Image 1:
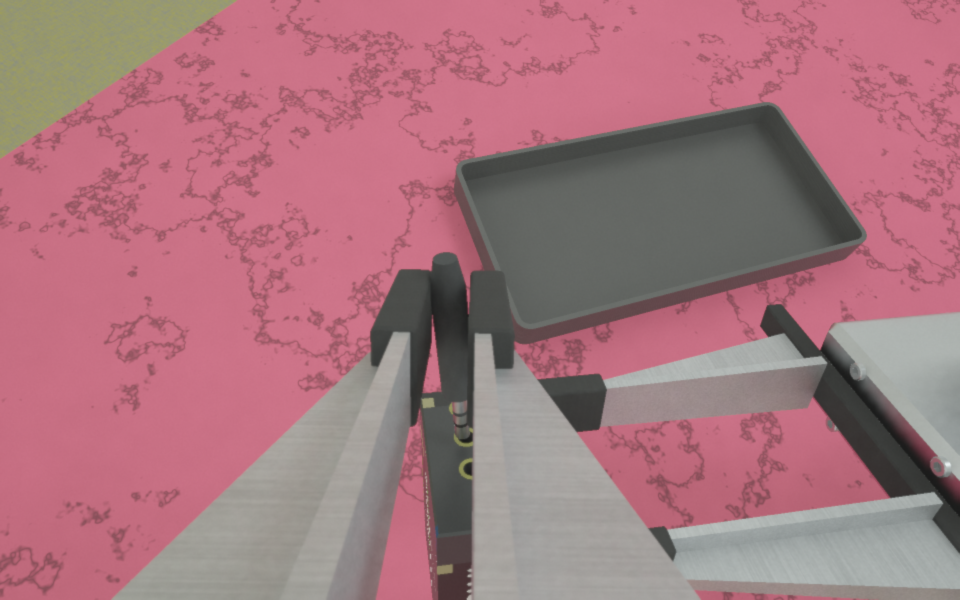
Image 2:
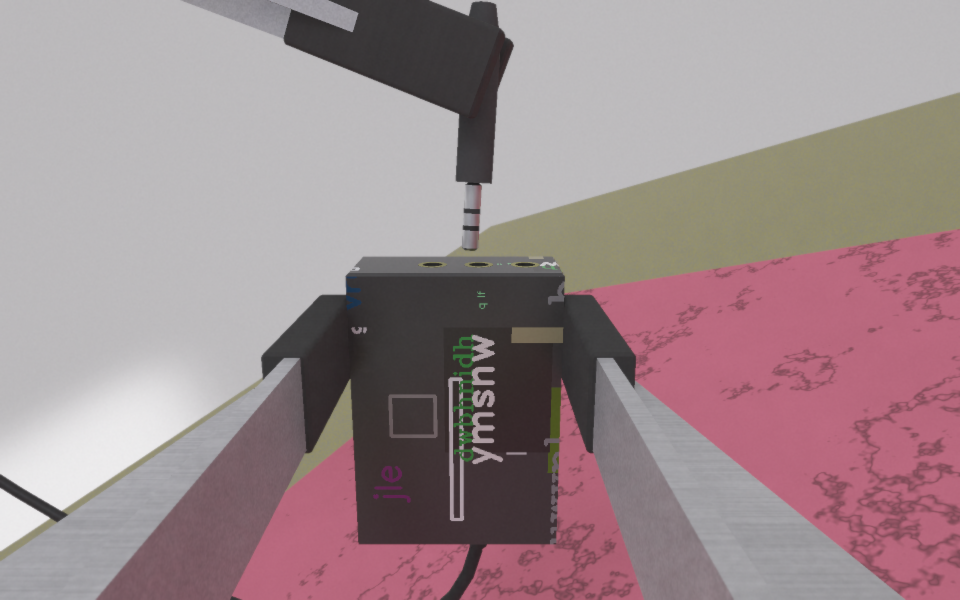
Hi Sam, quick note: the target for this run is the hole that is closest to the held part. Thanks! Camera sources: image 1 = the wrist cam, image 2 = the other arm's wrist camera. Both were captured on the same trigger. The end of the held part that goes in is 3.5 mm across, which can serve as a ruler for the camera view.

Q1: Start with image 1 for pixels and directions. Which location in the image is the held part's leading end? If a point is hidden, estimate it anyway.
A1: (462, 435)
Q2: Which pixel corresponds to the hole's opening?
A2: (466, 437)
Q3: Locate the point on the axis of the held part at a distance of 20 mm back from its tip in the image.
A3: (456, 370)
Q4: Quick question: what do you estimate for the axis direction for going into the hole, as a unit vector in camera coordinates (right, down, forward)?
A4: [-0.02, 0.80, 0.61]
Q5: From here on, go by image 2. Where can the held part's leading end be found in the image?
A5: (469, 250)
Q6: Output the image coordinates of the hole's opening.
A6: (478, 264)
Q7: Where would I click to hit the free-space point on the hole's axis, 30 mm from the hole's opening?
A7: (478, 116)
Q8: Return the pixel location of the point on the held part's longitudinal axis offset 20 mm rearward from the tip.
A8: (475, 153)
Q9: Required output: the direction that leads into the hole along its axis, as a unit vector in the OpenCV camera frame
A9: [0.00, 0.97, 0.25]
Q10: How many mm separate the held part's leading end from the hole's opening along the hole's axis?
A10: 2.9 mm
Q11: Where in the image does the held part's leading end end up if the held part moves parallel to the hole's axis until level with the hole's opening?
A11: (469, 263)
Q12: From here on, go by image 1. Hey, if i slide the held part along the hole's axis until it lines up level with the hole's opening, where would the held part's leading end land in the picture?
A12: (462, 443)
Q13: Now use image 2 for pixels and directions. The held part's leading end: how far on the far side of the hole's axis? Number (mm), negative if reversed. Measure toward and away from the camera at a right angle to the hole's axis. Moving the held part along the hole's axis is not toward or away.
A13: 1.2
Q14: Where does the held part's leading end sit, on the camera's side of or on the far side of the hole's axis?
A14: Far side
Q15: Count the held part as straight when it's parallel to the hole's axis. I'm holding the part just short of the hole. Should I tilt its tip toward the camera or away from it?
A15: Away from the camera.
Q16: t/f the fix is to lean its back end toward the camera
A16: true
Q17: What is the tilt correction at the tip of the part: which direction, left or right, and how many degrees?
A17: Right, 3°
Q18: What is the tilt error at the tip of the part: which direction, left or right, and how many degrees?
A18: Left, 3°
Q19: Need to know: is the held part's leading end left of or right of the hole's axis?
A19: Left
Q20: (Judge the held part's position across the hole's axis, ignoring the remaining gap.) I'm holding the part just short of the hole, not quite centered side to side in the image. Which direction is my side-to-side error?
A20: Leftward.
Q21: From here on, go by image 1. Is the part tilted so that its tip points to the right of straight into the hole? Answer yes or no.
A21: yes
